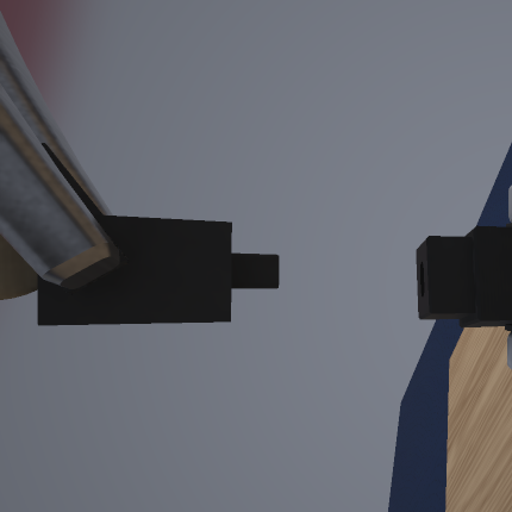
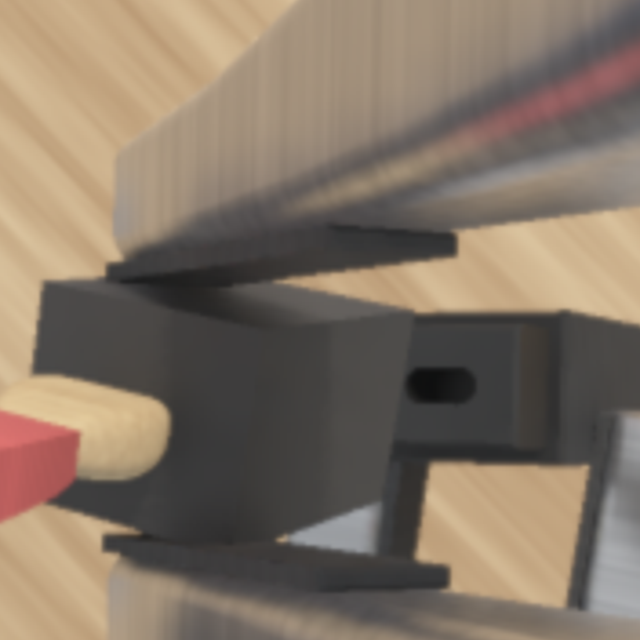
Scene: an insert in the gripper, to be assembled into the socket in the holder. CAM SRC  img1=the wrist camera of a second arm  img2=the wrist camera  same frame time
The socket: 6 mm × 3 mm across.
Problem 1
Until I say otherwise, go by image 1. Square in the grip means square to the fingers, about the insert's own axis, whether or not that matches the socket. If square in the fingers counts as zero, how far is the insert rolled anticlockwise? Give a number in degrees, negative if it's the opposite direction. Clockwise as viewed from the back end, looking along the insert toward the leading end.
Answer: -12
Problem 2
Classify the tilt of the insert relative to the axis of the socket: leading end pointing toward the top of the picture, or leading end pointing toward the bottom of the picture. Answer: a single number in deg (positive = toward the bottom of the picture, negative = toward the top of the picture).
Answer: 1
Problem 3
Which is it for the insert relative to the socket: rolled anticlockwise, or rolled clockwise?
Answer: clockwise
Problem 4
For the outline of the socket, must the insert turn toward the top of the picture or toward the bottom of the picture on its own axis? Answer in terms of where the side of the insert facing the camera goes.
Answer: up
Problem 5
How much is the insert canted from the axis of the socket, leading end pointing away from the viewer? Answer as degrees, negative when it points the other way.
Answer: 6
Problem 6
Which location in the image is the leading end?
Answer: (278, 271)
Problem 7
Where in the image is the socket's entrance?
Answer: (422, 279)
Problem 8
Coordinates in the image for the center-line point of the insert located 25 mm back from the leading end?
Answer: (72, 267)
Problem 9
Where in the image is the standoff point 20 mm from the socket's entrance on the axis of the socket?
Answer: (292, 279)
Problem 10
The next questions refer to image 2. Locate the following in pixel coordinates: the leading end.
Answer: (340, 375)
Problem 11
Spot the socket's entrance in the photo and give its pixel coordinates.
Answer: (440, 385)
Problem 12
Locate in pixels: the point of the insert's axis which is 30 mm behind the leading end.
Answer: (107, 421)
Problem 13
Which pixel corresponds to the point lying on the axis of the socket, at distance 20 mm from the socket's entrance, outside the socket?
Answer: (335, 378)
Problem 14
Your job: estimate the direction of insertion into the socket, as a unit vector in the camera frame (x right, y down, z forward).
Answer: [0.48, -0.02, 0.87]
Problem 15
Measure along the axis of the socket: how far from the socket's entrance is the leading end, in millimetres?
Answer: 21.9 mm
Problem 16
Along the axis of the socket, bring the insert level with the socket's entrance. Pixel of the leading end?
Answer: (455, 384)
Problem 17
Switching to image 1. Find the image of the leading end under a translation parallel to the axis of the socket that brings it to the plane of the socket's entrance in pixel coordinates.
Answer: (421, 272)
